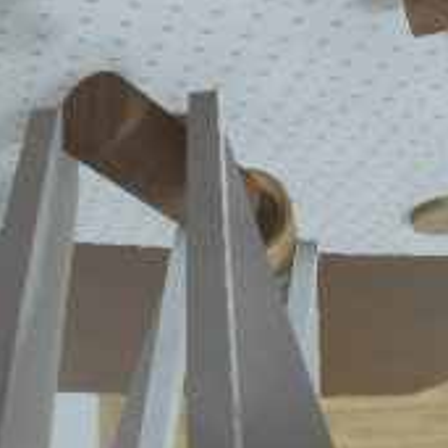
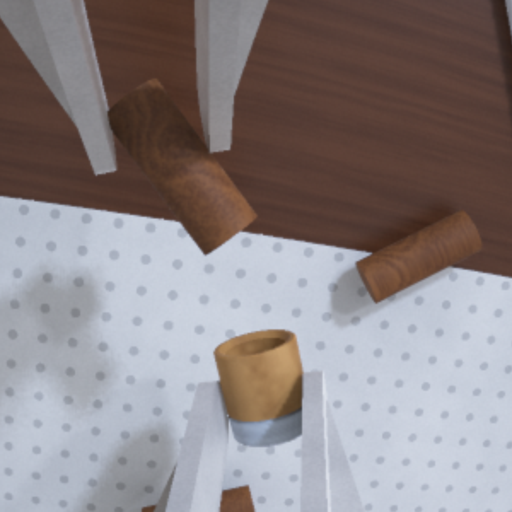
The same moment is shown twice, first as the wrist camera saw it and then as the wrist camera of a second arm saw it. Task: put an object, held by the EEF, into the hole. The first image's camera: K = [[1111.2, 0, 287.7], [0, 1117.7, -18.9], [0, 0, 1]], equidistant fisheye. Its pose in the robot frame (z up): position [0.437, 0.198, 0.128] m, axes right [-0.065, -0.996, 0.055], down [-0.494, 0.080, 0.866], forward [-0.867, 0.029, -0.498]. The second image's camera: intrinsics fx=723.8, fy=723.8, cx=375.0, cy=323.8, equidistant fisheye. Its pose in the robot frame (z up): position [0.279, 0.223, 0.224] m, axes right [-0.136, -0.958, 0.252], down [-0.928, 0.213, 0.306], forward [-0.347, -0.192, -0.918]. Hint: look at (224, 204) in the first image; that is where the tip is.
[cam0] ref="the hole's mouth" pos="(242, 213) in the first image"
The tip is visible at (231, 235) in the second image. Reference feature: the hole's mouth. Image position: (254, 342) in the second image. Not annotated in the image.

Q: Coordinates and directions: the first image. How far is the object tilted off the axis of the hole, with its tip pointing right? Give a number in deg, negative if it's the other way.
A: 23.9
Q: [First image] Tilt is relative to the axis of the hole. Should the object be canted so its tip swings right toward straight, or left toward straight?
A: Left
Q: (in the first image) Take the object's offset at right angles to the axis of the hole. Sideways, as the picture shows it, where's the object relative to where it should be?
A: Too far left
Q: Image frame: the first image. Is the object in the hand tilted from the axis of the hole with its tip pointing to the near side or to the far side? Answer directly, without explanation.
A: Near side
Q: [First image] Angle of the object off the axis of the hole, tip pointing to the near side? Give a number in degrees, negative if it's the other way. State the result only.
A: 10.0
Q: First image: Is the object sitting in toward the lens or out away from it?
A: in
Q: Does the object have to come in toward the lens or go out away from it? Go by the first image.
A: out
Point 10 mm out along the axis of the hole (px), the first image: (237, 195)
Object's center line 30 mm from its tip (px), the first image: (124, 136)
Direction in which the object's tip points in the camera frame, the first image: [0.49, 0.51, 0.70]
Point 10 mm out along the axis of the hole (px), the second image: (246, 303)
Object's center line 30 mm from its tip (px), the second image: (152, 129)
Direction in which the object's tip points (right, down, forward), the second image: [0.56, 0.77, 0.28]
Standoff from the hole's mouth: 28 mm
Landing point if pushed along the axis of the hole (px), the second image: (255, 354)
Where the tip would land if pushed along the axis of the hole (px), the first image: (241, 257)
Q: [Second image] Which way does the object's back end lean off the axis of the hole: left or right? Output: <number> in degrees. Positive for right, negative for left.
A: -25.6
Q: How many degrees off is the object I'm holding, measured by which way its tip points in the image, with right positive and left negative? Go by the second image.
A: 25.6°
